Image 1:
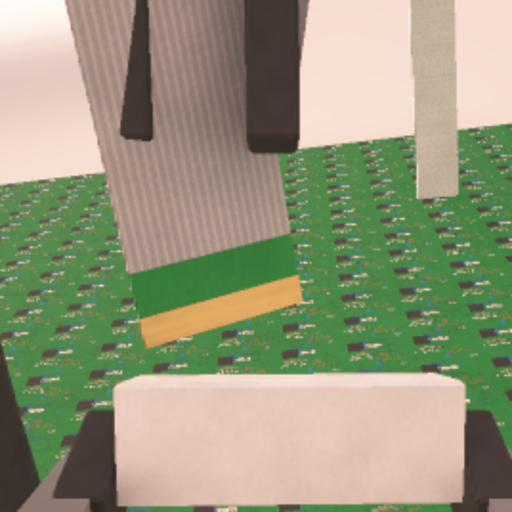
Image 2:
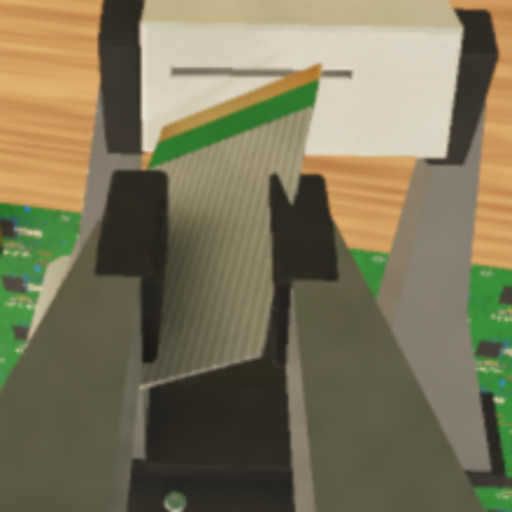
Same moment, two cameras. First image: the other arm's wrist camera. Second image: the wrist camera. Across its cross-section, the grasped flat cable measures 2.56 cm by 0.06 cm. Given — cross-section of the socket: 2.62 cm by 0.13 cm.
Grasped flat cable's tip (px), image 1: (227, 323)
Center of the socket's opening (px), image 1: (250, 376)
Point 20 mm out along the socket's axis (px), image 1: (248, 233)
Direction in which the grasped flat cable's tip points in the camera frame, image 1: [0.17, 0.93, 0.34]
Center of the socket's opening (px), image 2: (261, 73)
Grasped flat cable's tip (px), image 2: (239, 97)
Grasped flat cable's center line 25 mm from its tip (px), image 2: (205, 214)
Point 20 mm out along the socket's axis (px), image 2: (265, 132)
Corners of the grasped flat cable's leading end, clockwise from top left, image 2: (165, 125), (317, 63), (320, 67), (167, 128)
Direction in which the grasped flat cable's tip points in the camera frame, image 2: [0.20, -0.65, 0.73]
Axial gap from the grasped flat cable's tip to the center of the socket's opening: 7.5 mm
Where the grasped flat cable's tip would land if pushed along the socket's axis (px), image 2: (239, 76)
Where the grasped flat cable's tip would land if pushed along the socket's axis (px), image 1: (228, 377)

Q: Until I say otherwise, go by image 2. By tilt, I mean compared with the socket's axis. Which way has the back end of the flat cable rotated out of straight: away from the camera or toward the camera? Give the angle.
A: Away from the camera, 11°

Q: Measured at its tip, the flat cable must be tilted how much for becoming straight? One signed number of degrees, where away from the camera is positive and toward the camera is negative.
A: +11°

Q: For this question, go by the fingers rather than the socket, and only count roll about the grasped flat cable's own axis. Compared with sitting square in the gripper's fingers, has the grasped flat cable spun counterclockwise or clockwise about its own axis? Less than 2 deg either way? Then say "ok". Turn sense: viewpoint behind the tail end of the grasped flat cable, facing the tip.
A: Counterclockwise

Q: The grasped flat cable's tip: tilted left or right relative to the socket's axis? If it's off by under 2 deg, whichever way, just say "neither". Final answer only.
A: Right

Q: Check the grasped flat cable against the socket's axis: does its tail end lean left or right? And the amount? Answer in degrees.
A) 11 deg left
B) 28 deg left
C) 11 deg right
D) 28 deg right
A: A

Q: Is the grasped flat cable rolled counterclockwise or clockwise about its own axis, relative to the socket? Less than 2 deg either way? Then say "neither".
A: Counterclockwise

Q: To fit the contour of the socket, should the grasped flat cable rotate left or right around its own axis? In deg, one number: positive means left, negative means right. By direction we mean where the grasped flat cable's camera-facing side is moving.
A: -31
